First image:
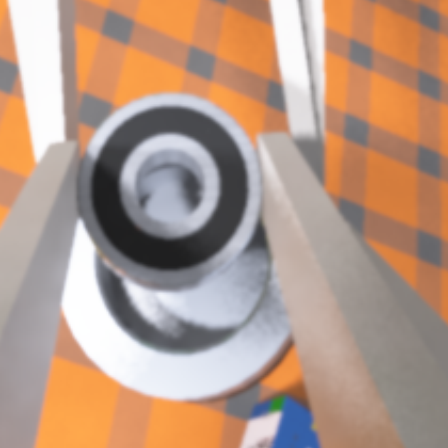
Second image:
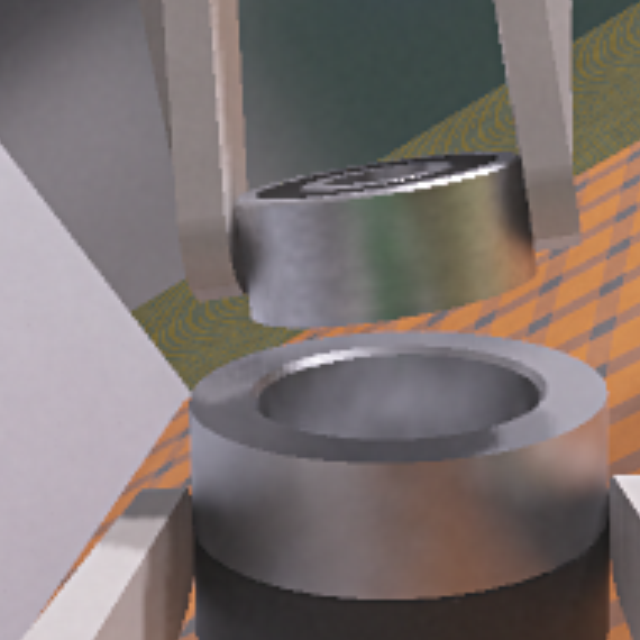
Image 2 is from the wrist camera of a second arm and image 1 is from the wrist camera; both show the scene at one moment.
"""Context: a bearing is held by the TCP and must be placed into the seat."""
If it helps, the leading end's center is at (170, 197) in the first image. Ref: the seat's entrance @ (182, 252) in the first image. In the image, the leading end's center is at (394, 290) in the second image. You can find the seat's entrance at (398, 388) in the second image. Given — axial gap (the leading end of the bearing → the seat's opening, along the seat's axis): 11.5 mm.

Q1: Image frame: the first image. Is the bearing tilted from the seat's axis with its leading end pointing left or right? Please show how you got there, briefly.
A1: Leading end at (170, 197)
10 mm back along its center line: (170, 186)
If it were straight, that would be at (160, 182)
The difference has a component of 9.1 px right
At about 6.69 px/mm, that's 9.1 / 6.69 = 1.4 mm
Its tail end leans asin(1.4 / 10) = 8° that way, so its leading end points left
=> Left

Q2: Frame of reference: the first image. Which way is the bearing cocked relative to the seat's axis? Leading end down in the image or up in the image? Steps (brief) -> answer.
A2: Leading end at (170, 197)
10 mm back along its center line: (170, 186)
If it were straight, that would be at (160, 182)
The difference has a component of 3.6 px down in the image
At about 6.99 px/mm, that's 3.6 / 6.99 = 0.5 mm
Its tail end leans asin(0.5 / 10) = 3° that way, so its leading end points up in the image
=> Up

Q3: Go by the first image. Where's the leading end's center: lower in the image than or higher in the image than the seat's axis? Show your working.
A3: Leading end at (170, 197), seat at (182, 252)
Gap along the axis ≈ 11.5 mm
Pushed straight in, it lands at (179, 211)
Its miss has a component of 41.3 px up in the image
Scale that way ≈ 6.39 px/mm
Offset = 41.3 / 6.39 = 6.5 mm
=> Higher
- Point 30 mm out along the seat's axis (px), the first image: (153, 217)
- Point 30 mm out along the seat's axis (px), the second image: (392, 89)
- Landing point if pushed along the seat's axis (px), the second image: (397, 409)
